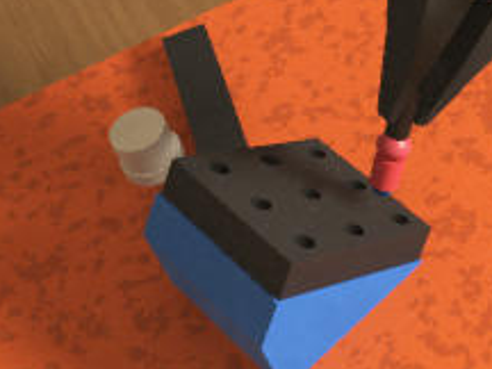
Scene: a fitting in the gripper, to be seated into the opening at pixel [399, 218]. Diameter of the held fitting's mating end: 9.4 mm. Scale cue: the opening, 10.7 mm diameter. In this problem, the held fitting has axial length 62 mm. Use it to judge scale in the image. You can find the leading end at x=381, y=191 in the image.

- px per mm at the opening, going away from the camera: 0.9
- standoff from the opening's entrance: 10 mm
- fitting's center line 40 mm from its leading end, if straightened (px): x=408, y=121
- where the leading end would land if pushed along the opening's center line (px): x=374, y=208

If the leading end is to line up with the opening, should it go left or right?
right

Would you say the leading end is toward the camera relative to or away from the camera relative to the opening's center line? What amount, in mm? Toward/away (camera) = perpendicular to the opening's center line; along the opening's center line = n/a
Hard to tell from this view: somewhere between 0 mm and 11 mm away. A closer look or another angle would help.

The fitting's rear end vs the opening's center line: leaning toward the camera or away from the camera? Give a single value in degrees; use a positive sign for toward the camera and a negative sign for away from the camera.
+8.6

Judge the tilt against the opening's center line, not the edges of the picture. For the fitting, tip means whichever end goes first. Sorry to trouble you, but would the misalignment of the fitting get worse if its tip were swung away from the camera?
Yes
